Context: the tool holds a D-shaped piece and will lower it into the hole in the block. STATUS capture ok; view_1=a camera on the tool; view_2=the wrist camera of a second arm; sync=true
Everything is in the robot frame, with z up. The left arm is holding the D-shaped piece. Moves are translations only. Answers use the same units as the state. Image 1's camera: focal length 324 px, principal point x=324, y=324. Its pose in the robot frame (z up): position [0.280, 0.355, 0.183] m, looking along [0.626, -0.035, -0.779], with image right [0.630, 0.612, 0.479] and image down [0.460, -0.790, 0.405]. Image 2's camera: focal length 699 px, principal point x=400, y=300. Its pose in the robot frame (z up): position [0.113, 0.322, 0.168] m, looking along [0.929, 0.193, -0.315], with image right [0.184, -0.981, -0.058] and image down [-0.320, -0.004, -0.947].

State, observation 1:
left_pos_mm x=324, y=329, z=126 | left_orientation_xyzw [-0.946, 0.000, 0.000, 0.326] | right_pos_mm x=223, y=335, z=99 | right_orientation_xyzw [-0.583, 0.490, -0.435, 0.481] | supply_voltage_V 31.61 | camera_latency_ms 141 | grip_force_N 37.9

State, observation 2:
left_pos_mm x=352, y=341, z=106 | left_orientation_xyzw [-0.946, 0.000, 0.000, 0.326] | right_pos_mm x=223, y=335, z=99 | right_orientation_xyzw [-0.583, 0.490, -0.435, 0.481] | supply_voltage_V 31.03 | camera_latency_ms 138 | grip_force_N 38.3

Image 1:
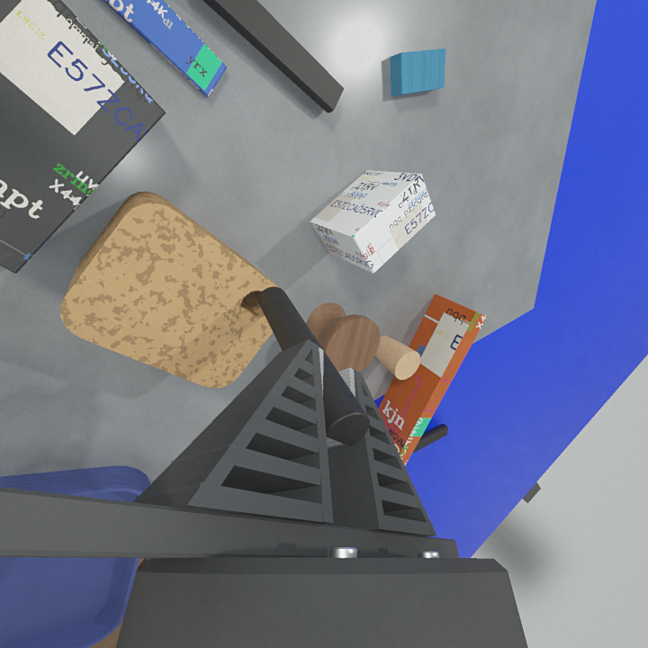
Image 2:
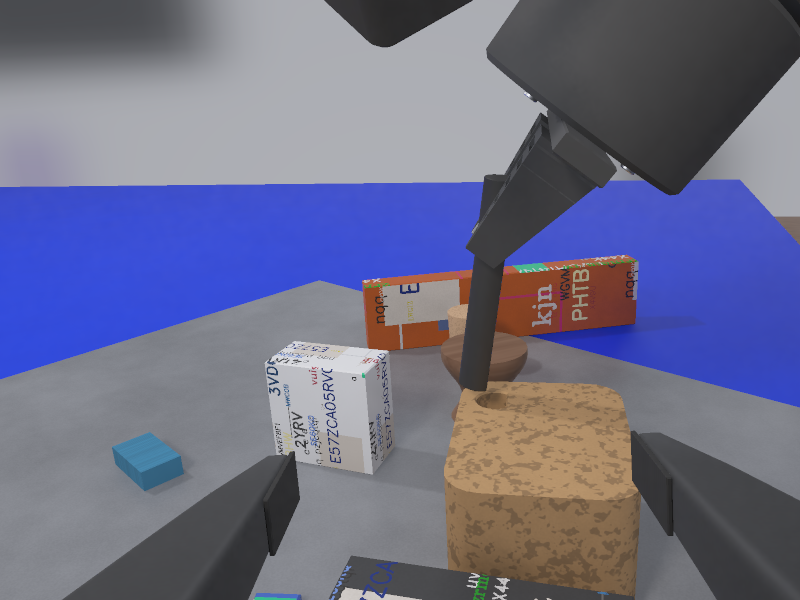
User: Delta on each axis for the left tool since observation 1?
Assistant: x=28, y=12, z=-20
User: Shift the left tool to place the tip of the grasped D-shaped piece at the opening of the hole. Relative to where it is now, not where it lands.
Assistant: x=-1, y=-7, z=-6
